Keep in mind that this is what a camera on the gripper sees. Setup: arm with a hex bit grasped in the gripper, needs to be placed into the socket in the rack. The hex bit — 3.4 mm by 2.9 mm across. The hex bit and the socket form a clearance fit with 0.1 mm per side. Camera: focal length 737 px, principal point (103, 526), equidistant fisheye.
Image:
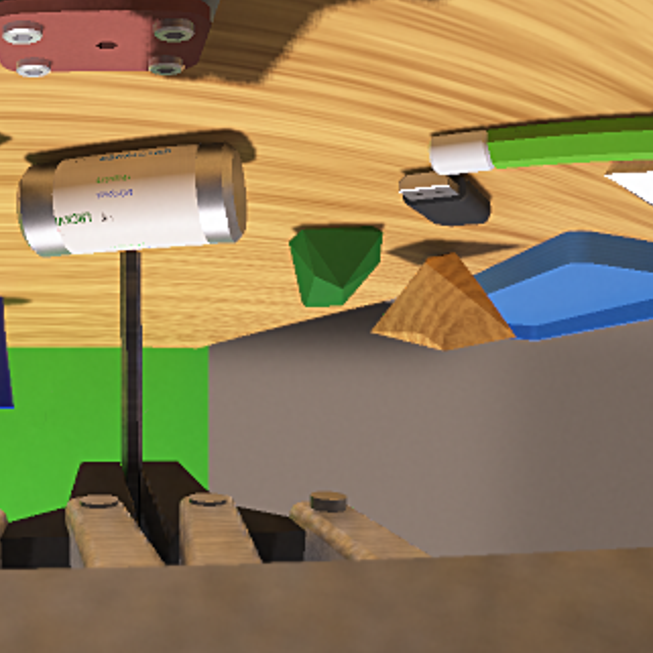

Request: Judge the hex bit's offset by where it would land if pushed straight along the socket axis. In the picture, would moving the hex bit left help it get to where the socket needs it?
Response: Yes
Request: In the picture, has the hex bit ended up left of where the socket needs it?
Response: No
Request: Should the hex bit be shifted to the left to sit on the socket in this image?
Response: Yes
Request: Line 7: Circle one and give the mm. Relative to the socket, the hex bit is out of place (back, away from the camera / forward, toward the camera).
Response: Back, away from the camera, 1.5 mm
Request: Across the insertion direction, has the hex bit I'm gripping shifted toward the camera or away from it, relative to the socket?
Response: It has shifted away from the camera.
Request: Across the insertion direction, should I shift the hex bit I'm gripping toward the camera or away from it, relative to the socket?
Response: I should shift it toward the camera.
